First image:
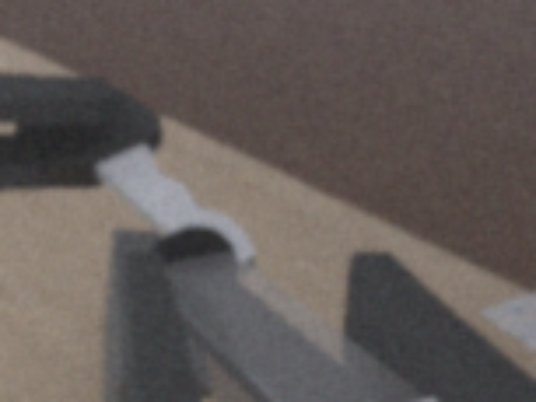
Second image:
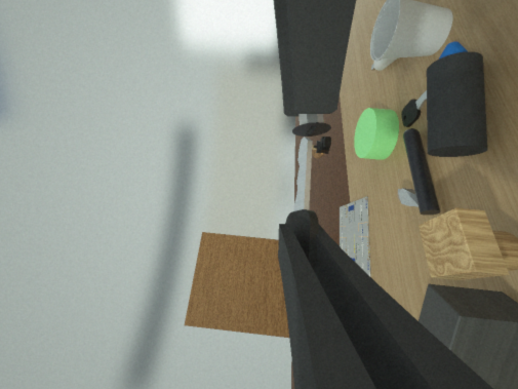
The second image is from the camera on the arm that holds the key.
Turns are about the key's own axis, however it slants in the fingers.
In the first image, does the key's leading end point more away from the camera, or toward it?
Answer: toward
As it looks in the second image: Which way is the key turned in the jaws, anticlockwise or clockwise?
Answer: clockwise
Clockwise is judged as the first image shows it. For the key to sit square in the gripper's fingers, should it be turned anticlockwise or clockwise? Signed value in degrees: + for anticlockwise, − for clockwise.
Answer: -15
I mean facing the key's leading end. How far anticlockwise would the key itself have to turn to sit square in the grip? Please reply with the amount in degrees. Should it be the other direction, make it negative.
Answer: -15
